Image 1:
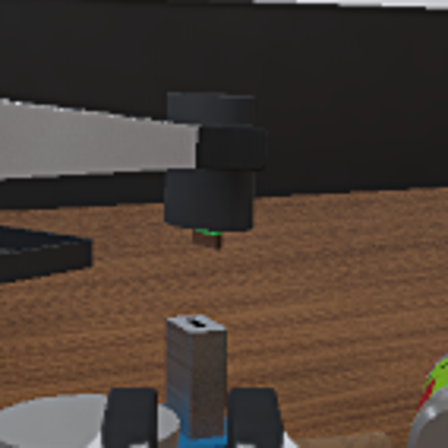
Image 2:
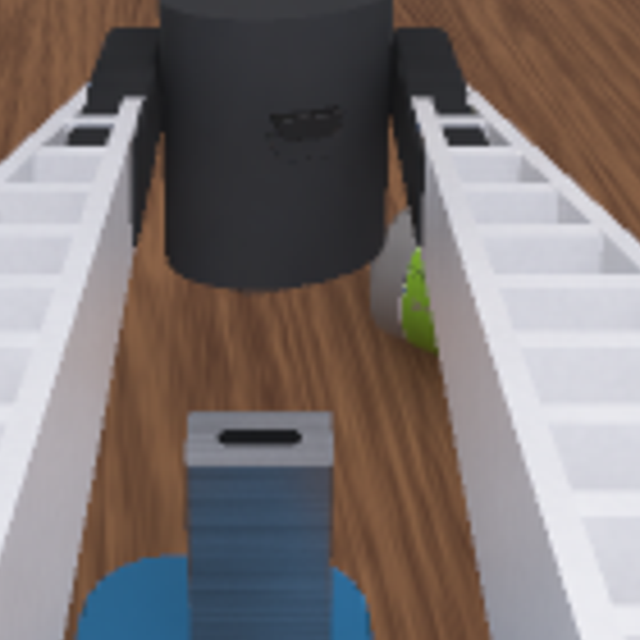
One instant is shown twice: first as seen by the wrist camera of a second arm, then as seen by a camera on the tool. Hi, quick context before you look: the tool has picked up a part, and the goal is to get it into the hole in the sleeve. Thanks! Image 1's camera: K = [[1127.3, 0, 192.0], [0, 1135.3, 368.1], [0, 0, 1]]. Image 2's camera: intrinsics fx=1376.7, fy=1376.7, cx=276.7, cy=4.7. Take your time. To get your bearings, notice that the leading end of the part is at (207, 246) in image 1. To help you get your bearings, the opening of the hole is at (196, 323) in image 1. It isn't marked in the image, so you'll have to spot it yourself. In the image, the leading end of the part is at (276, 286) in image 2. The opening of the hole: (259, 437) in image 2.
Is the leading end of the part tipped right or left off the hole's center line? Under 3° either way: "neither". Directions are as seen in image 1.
neither

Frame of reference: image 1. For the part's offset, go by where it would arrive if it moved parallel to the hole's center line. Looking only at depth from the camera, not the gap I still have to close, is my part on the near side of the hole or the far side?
It's on the near side.

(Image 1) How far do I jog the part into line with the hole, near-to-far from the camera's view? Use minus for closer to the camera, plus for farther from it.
+1 mm

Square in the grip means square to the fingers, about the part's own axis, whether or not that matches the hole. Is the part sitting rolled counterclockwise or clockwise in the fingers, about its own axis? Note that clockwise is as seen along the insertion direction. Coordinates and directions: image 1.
Counterclockwise

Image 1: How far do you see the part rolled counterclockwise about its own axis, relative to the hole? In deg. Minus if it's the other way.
18.4

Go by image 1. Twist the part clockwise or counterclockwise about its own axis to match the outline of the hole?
Clockwise

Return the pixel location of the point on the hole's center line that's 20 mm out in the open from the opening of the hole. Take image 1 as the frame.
(197, 247)

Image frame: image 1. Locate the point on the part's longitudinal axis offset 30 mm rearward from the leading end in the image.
(211, 126)

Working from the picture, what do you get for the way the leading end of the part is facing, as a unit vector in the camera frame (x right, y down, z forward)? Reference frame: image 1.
[-0.03, 0.97, 0.25]

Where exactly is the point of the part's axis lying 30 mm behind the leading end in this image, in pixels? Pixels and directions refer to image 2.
(277, 53)

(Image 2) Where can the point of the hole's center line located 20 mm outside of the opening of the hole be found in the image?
(258, 298)

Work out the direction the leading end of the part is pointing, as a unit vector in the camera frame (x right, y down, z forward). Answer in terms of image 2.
[0.00, 0.94, 0.33]

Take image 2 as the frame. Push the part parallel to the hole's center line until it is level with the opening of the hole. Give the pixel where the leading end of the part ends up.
(276, 427)

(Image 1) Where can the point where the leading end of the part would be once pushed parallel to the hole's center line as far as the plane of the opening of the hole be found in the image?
(206, 324)
